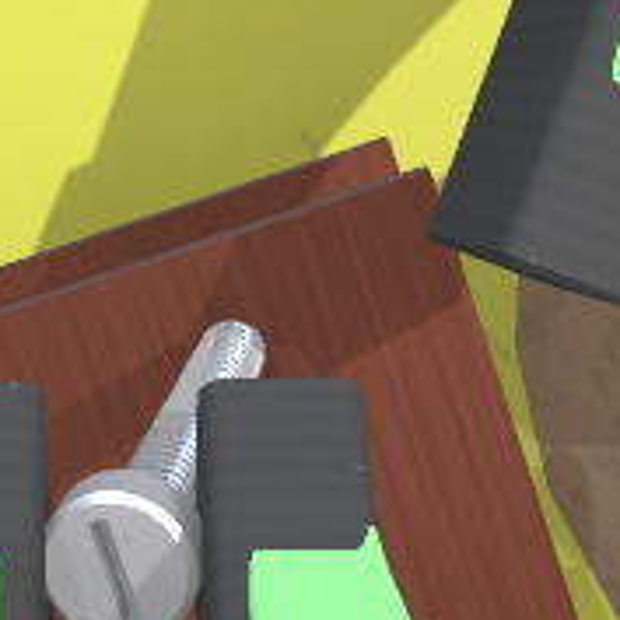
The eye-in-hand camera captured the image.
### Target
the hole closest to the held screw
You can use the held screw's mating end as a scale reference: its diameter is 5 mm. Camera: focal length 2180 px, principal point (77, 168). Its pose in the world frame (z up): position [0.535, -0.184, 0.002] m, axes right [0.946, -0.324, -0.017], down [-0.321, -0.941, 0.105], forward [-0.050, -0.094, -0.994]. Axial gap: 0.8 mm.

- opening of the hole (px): (279, 383)
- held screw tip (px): (233, 350)
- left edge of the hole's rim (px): (241, 383)
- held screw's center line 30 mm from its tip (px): (146, 514)
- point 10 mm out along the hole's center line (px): (290, 412)
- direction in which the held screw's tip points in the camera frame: [0.24, -0.25, 0.94]
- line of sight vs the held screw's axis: 22 deg
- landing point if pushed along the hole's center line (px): (233, 348)

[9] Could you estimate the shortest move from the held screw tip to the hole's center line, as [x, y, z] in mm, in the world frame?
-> [2.4, -3.6, 0.0]

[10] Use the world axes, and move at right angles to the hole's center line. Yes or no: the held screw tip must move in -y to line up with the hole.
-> yes

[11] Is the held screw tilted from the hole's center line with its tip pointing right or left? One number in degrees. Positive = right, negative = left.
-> 13

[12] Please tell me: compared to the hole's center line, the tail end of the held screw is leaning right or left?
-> left

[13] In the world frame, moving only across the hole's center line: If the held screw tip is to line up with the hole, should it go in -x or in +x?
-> +x

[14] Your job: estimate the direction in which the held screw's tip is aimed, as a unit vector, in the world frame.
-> [0.27, 0.07, -0.96]

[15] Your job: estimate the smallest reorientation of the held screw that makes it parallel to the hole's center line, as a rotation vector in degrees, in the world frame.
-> [-4, 15, 0]

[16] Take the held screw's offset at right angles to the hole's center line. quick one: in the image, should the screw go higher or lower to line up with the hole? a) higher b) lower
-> b

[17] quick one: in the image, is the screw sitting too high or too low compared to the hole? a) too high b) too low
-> a

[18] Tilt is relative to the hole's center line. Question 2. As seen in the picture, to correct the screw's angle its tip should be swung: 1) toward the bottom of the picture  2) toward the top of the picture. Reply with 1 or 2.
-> 1

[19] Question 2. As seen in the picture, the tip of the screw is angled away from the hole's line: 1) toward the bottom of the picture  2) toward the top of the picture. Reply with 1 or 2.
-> 2
